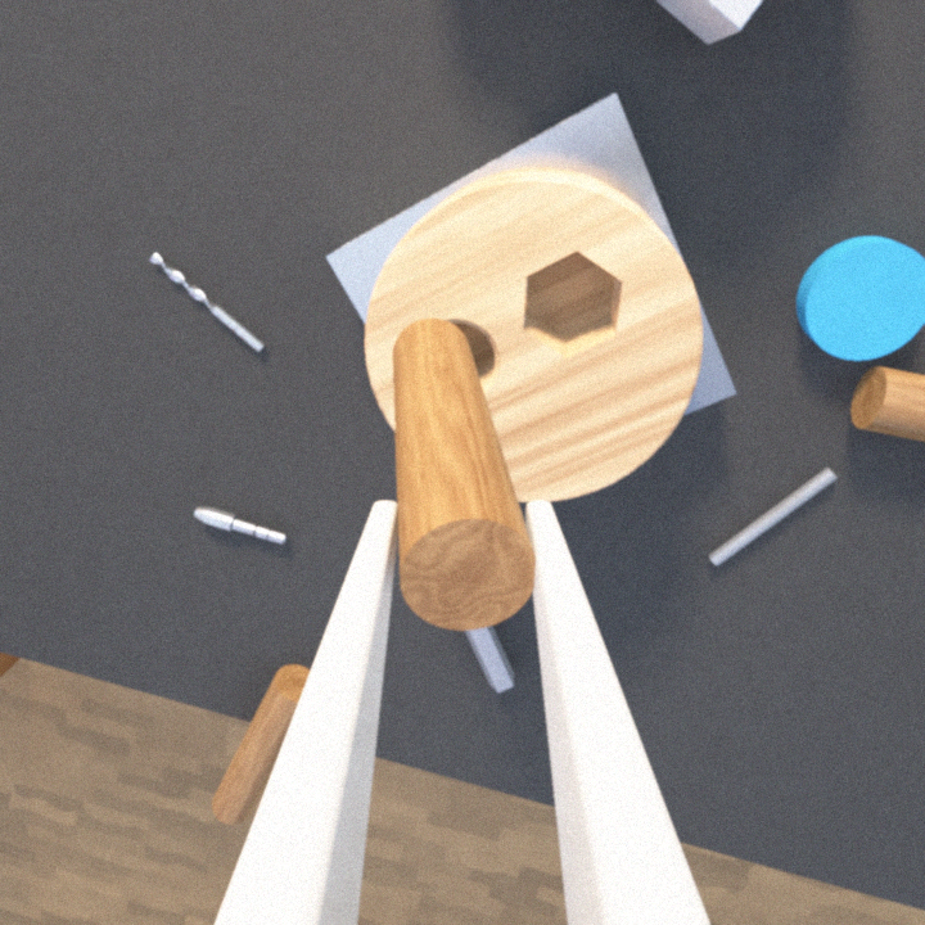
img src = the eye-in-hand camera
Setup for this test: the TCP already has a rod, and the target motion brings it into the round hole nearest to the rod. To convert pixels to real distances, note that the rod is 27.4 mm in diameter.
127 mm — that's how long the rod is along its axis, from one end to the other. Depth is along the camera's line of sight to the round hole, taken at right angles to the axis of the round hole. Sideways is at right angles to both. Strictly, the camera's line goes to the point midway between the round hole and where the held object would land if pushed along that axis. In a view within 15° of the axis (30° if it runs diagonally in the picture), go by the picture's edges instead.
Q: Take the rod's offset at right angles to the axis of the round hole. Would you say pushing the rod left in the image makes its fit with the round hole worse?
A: Yes
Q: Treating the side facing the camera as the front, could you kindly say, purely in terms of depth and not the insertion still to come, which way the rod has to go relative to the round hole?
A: Toward the back
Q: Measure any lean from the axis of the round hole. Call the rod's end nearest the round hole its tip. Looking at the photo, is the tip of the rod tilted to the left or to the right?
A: To the left.
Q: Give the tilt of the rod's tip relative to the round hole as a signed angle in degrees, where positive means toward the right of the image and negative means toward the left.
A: -12°
